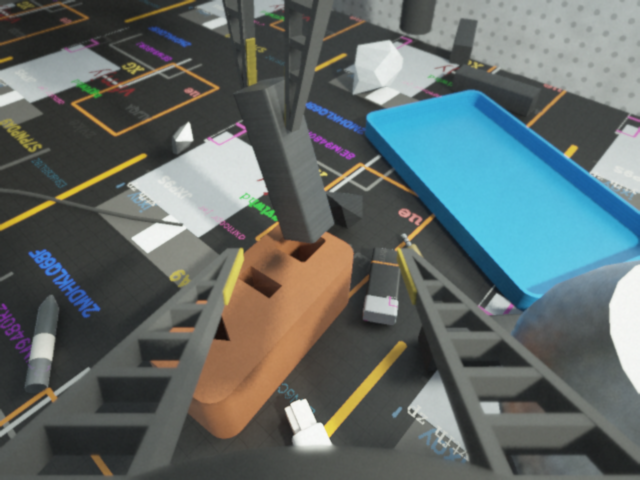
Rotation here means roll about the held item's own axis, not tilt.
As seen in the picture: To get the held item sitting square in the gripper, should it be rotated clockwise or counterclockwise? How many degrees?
16.6° clockwise

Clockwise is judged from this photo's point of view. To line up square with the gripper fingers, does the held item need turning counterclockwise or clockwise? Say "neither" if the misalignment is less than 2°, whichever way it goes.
clockwise
